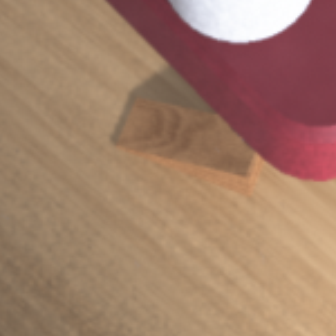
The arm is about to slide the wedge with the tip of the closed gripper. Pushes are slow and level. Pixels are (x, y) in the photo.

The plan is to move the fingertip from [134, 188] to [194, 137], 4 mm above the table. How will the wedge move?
It slides, and turns clockwise by about 30° (seen from above).
